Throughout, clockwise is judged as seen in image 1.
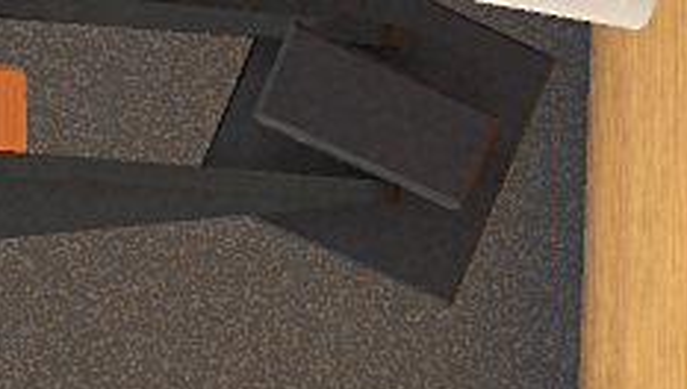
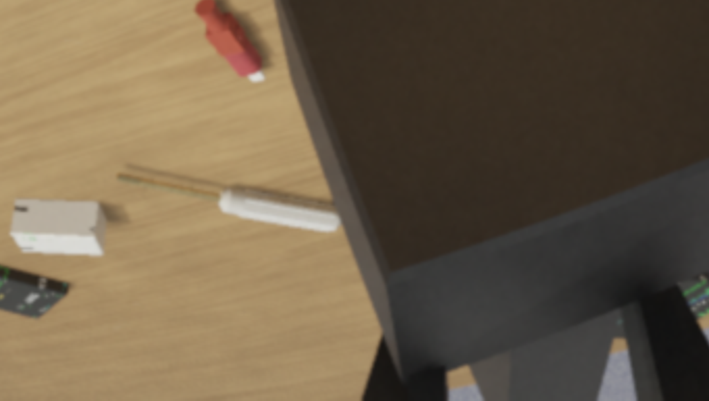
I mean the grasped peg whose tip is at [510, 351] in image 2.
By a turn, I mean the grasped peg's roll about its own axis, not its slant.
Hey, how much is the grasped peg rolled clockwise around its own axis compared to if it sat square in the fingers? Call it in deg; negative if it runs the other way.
20.1
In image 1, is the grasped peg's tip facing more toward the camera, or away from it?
Toward
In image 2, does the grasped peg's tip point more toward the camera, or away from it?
Away
